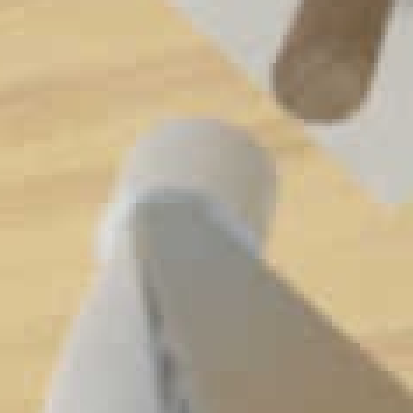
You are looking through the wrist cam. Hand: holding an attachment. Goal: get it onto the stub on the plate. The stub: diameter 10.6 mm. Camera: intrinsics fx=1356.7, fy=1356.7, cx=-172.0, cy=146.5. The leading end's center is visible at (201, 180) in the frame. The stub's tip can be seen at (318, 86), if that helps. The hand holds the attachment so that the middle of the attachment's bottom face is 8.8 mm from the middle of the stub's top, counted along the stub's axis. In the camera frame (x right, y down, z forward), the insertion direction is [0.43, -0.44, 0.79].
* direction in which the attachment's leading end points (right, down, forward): [0.38, -0.54, 0.75]
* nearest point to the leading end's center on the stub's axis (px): (306, 120)
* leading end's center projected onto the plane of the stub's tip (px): (217, 145)
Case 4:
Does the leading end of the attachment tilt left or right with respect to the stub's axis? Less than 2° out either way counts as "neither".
left
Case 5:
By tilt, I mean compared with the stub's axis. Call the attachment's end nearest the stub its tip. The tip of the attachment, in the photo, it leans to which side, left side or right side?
left
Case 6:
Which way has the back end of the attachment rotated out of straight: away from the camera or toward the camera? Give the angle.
Away from the camera, 5°
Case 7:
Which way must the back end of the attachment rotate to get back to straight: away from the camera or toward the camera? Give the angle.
Toward the camera, 5°
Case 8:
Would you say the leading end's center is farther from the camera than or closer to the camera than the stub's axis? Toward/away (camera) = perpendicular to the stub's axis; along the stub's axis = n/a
farther
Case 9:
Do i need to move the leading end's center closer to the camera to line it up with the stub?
yes
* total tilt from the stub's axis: 7°
